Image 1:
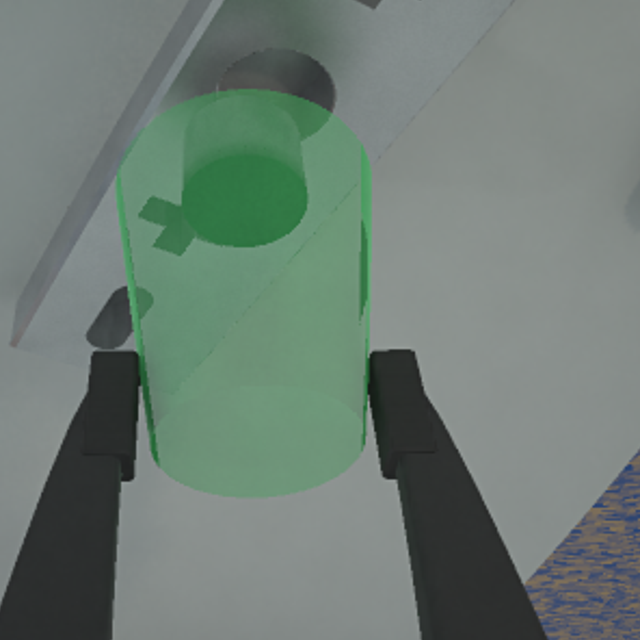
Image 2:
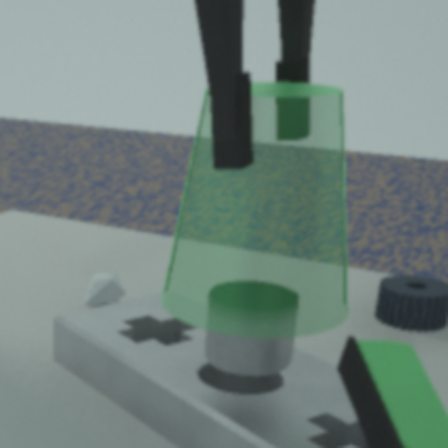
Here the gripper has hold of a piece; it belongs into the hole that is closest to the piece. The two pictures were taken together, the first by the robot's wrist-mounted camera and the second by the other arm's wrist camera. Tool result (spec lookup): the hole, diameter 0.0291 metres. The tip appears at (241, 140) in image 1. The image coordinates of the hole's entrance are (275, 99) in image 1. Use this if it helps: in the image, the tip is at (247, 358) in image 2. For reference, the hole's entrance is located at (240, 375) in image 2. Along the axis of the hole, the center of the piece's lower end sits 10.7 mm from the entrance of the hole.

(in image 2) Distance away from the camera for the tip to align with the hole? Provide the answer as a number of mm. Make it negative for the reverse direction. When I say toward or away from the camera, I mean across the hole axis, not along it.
10
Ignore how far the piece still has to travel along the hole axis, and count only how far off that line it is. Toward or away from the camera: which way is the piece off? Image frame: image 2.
Toward the camera
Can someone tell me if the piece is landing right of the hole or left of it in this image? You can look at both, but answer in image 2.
It's landing right of it.
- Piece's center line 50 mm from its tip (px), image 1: (250, 297)
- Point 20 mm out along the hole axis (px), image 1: (281, 150)
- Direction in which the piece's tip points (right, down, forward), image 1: [0.00, -0.77, 0.64]
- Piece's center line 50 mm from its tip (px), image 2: (261, 208)
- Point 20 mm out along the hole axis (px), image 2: (246, 321)
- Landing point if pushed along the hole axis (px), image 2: (244, 387)
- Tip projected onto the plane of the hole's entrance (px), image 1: (239, 113)
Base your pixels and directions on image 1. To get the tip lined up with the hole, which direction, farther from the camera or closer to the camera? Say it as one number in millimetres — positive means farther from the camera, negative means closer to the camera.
-4
